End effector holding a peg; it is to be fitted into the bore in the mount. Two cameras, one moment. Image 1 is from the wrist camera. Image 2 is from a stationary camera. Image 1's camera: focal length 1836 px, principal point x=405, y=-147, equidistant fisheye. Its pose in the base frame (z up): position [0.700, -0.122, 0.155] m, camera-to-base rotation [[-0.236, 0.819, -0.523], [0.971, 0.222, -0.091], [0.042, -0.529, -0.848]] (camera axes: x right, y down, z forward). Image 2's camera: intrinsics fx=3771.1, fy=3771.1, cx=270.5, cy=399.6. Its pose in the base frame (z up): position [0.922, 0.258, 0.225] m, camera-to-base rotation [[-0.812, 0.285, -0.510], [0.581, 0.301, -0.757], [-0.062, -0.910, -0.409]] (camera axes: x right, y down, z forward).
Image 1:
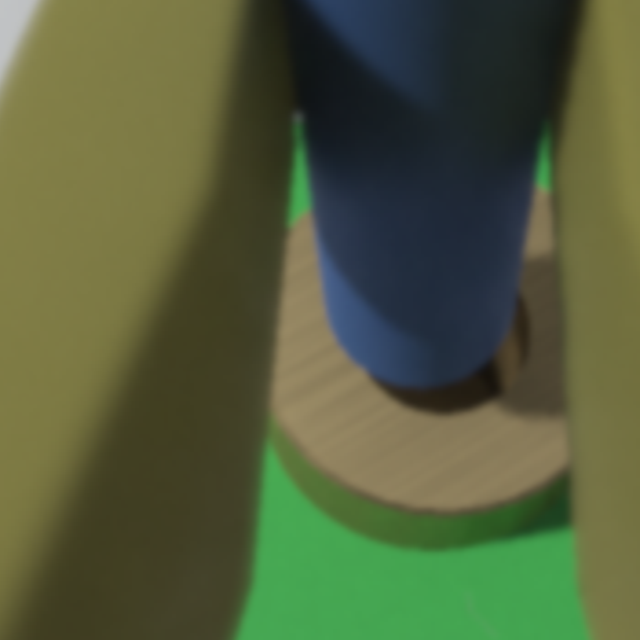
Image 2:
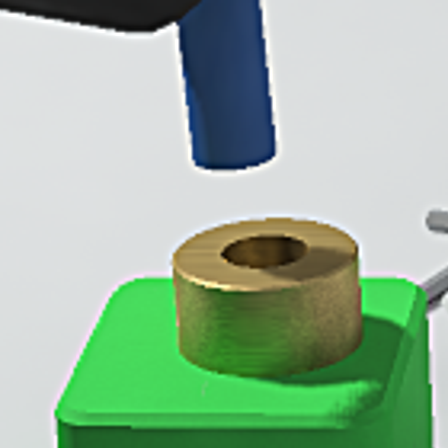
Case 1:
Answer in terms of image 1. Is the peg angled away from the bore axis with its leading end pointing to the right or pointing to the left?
Right
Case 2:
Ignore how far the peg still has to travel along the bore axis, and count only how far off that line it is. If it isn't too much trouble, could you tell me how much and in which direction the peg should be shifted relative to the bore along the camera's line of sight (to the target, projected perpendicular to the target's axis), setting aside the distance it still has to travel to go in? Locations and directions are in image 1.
2.5 mm away from the camera
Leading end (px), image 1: x=419, y=294
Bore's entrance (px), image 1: x=442, y=330
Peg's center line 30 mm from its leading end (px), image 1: x=423, y=83
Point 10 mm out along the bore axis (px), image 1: x=452, y=280
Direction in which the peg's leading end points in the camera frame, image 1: [0.00, 0.52, 0.86]
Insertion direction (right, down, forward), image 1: [-0.04, 0.53, 0.85]
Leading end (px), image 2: x=235, y=156
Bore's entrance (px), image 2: x=264, y=251
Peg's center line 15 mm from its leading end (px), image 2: x=222, y=46
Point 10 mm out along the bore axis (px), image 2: x=260, y=180
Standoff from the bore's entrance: 13.6 mm
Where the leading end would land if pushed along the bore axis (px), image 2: x=242, y=253
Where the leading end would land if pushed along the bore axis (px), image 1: x=409, y=360
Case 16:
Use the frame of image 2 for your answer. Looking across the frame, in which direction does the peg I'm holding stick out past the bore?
To the left.
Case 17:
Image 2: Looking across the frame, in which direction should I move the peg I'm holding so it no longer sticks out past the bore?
To the right.
